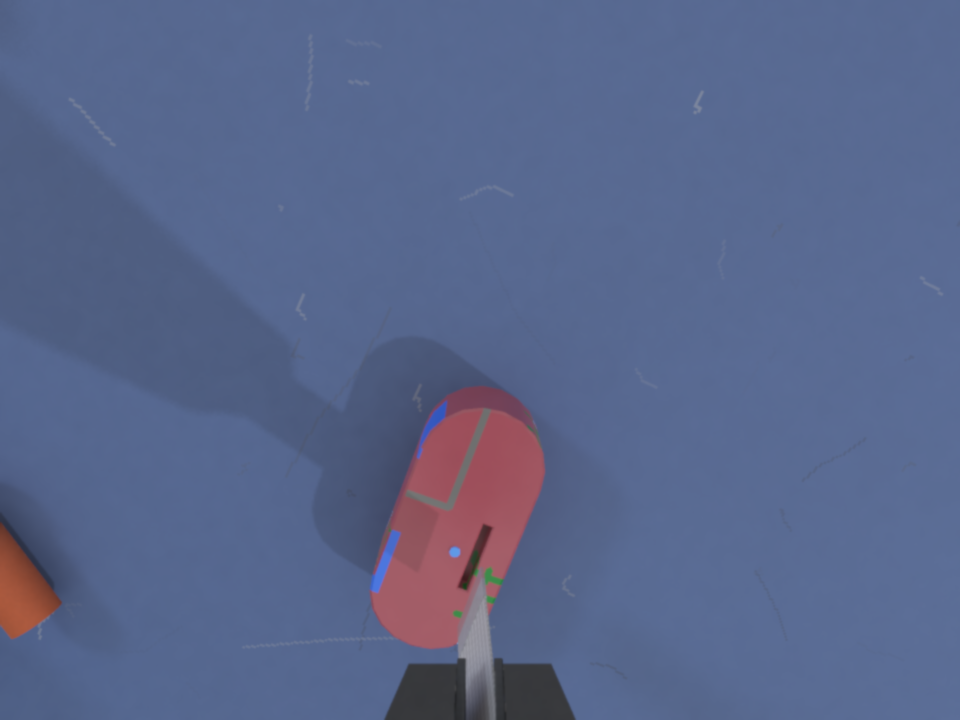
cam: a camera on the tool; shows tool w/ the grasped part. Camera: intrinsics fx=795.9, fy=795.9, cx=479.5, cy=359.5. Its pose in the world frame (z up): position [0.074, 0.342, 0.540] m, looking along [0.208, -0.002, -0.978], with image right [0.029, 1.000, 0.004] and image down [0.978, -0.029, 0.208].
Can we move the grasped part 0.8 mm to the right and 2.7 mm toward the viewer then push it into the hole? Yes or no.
No. Tilt the grasped part's tail end 3° to the left, pivoting on its tip. Then make that move, and push it straight in.

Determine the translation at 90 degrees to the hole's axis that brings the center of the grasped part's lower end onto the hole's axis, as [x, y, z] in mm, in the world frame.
[-2.7, 0.9, 0.0]

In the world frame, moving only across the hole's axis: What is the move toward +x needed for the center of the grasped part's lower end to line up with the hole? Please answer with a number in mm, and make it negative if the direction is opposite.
-2.7

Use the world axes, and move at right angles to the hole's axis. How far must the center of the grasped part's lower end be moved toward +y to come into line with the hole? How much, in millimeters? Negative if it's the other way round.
0.9

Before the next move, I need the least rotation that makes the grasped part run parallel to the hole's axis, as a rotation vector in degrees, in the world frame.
[3, -1, 0]

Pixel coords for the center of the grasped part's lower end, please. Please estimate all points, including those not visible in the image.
[470, 597]

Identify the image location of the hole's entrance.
[475, 558]

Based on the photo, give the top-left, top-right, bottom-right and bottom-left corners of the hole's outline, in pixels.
[483, 524], [492, 528], [467, 591], [457, 588]

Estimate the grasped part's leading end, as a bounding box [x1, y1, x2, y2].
[457, 566, 483, 627]

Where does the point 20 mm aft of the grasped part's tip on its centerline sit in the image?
[475, 664]

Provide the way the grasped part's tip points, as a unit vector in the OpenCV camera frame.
[-0.05, -0.23, 0.97]

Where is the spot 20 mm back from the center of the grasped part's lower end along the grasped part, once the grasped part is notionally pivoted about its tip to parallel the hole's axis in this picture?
[469, 662]

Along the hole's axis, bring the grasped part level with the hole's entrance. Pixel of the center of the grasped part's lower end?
[470, 571]

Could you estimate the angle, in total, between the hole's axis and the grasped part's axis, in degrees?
3
